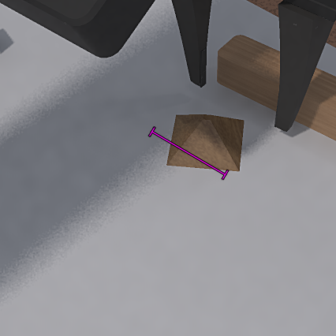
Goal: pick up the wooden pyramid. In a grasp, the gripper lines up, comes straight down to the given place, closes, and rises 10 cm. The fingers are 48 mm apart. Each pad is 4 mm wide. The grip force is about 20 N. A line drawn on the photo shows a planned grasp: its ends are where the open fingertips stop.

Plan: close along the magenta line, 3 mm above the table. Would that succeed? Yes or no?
No
